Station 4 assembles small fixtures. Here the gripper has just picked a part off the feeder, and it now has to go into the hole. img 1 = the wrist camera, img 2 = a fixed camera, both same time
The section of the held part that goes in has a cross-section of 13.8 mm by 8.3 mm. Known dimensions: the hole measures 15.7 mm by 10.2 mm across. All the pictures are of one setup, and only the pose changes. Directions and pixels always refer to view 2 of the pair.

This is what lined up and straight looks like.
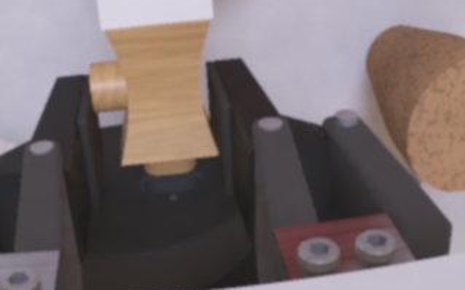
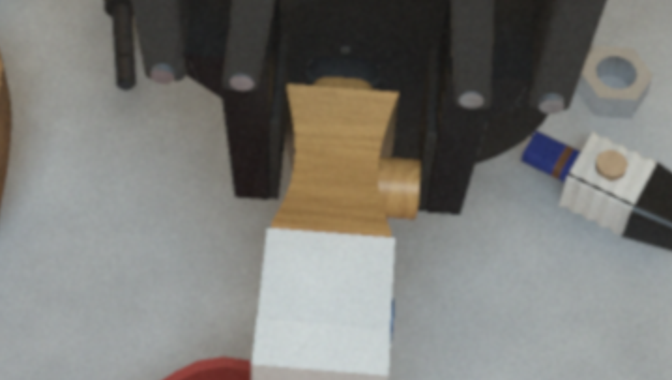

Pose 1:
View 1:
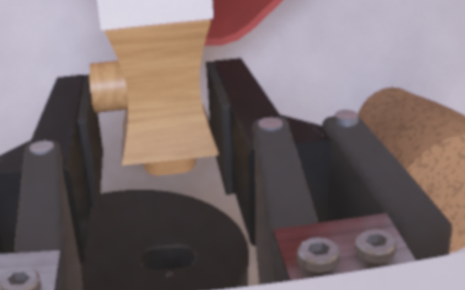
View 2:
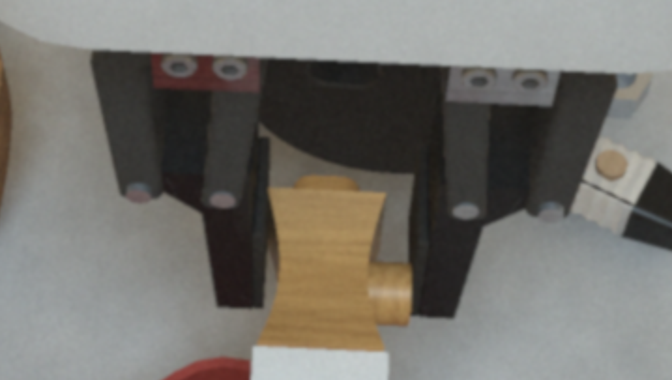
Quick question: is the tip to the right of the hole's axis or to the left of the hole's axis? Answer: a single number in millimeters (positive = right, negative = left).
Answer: -1.8

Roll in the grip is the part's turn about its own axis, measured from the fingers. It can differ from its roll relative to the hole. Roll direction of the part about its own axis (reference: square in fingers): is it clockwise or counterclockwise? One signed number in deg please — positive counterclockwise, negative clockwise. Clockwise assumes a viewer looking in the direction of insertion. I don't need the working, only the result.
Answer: 0

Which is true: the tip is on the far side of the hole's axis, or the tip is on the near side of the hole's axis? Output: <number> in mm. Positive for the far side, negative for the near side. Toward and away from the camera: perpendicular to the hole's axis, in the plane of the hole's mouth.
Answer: -0.8

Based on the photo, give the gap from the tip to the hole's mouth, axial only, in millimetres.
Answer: 30.2 mm
